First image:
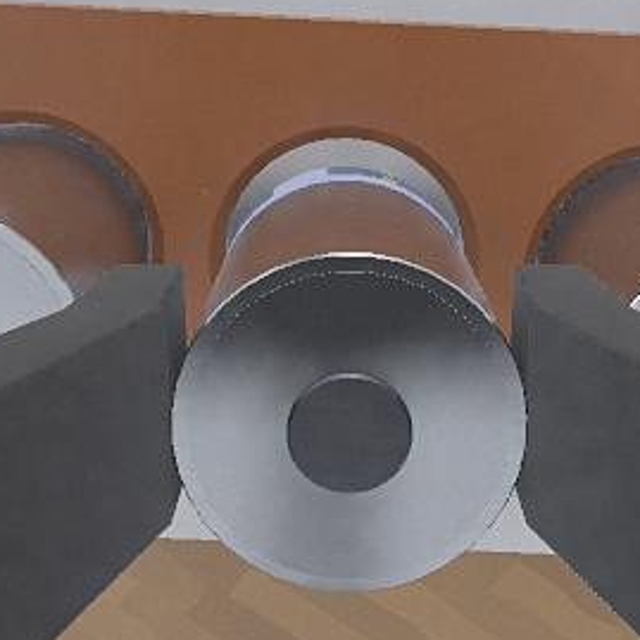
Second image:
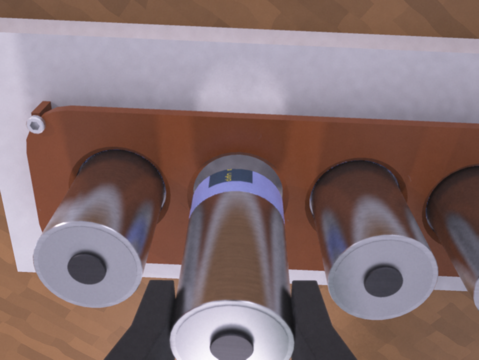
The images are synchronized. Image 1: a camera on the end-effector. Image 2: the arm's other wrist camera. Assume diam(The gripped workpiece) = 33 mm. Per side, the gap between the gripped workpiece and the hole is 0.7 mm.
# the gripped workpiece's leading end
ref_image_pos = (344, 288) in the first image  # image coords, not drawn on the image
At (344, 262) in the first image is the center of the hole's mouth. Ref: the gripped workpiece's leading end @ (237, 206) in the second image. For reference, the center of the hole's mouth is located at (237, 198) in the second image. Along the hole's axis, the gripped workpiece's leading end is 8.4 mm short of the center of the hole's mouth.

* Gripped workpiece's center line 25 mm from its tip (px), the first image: (346, 333)
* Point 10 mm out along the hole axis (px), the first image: (344, 282)
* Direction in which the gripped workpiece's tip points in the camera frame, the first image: [-0.01, -0.29, 0.96]
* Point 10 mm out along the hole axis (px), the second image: (237, 212)
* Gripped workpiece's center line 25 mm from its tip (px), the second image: (235, 253)
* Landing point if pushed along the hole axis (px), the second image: (237, 195)
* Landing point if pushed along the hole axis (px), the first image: (344, 271)

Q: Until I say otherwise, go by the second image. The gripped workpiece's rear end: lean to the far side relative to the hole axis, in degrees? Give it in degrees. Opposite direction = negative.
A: +4

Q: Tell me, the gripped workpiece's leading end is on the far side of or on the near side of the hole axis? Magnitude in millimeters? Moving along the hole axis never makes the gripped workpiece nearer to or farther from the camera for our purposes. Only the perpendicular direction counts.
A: 1 mm to the near side

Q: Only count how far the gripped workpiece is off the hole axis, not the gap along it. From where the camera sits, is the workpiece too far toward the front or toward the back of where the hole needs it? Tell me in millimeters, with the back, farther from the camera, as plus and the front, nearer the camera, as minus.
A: -1 mm

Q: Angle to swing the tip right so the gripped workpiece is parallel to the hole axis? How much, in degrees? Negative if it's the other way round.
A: 0

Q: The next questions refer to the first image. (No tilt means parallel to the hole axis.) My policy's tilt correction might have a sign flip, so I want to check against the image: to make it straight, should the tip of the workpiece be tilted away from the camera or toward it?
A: The tip should be tilted toward the camera.

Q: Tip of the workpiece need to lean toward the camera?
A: Yes
